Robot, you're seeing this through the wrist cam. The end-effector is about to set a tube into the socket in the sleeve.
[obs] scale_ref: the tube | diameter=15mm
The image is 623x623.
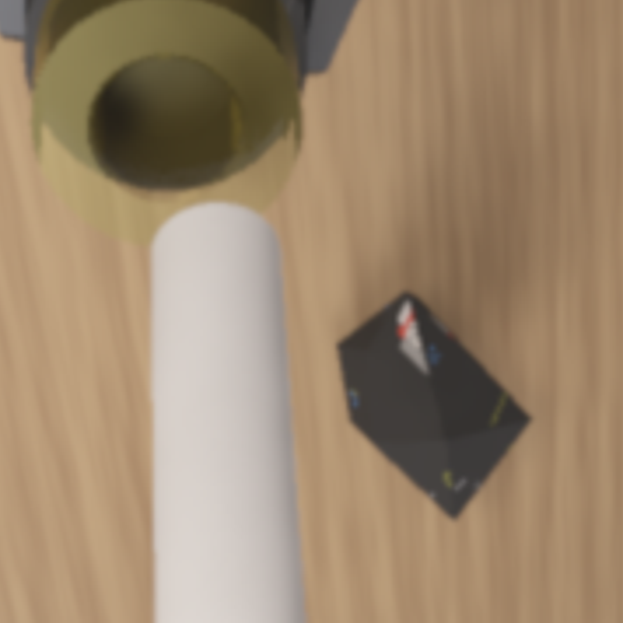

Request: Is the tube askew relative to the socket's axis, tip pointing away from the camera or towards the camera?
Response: towards

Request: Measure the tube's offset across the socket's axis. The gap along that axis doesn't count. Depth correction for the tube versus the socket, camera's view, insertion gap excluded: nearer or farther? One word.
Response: nearer

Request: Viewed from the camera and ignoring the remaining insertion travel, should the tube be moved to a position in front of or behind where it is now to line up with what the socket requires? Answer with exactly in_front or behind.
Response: in_front

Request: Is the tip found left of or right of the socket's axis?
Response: right

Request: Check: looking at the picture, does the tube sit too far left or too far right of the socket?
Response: Too far right

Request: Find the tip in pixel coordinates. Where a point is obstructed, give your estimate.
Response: (216, 255)

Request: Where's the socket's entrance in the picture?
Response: (167, 132)

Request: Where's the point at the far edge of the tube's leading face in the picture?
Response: (216, 303)

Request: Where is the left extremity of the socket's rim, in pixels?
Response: (93, 134)

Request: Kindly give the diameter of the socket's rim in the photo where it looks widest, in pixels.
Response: 148 px

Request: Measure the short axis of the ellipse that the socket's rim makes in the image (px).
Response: 136 px

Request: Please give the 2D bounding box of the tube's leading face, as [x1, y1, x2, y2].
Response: [151, 203, 280, 303]

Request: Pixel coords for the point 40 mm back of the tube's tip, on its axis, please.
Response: (227, 539)

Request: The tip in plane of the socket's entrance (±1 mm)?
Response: no

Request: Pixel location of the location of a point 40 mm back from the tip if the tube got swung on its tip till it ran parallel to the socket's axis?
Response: (226, 514)

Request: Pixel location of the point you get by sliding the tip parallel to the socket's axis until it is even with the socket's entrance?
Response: (213, 183)
